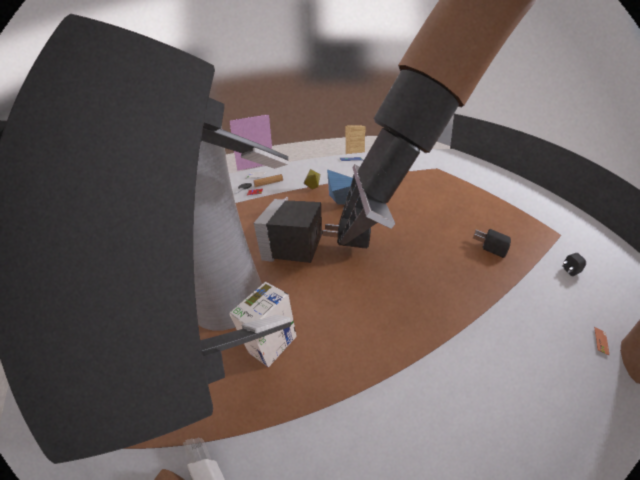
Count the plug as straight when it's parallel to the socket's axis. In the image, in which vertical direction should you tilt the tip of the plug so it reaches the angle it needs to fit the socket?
Down
